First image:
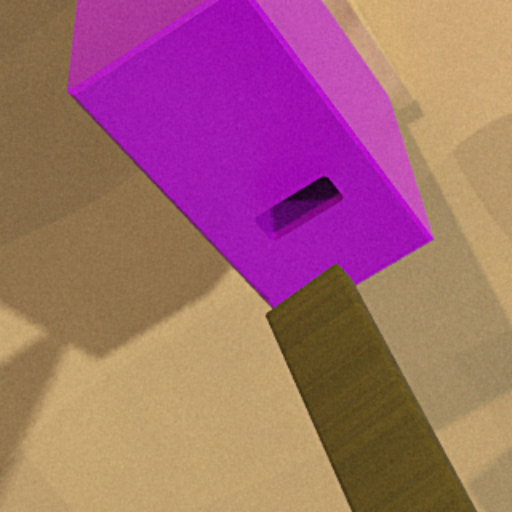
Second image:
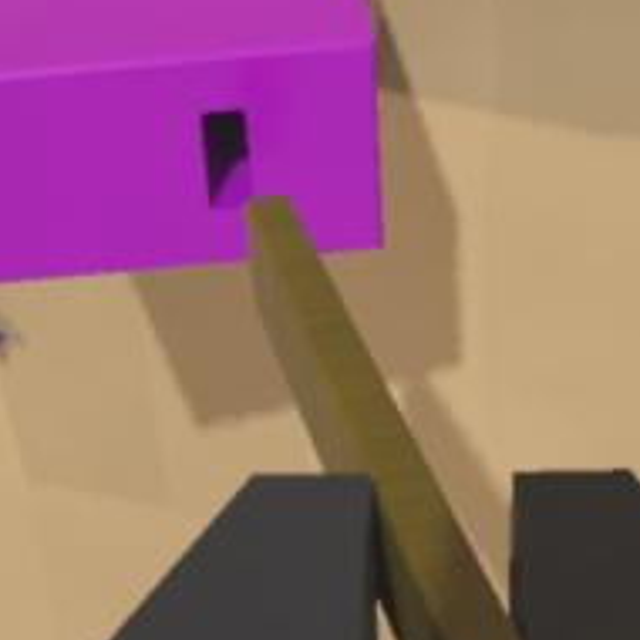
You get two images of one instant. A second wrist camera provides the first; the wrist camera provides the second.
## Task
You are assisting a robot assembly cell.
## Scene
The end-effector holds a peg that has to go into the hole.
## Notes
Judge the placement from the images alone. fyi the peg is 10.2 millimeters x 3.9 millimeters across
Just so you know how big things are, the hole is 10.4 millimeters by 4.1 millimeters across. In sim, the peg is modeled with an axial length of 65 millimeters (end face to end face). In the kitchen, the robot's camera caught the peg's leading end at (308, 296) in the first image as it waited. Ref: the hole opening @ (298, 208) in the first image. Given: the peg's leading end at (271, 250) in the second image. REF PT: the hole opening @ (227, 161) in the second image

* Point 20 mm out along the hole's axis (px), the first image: (316, 311)
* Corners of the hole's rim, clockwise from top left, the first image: (252, 219), (325, 174), (345, 198), (273, 242)
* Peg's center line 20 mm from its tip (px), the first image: (366, 415)
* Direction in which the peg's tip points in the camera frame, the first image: [-0.40, -0.65, 0.64]
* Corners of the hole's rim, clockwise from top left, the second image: (199, 112), (245, 108), (254, 207), (209, 211)
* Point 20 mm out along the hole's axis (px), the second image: (235, 282)
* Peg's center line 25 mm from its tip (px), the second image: (333, 386)
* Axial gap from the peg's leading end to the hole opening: 12.2 mm
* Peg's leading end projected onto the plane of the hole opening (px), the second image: (263, 179)
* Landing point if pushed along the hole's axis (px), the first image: (298, 236)
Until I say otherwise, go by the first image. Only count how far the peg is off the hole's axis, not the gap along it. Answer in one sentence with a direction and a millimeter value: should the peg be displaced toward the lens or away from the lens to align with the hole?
It should be displaced 3.9 mm toward the lens.
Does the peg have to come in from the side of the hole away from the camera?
Yes
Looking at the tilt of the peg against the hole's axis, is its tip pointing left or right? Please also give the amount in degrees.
11° left
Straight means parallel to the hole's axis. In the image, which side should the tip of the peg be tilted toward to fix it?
Right
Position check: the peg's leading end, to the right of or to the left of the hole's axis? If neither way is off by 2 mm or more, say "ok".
ok
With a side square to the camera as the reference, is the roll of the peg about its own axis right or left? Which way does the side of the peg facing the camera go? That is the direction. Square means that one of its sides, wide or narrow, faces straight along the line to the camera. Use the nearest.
Left
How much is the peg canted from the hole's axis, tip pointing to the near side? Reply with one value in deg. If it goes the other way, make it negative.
3
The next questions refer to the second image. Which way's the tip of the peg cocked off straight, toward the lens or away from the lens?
Away
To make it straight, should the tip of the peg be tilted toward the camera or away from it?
The tip should be tilted 8° toward the camera.
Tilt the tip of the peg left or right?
Right
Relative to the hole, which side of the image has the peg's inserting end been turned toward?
Left
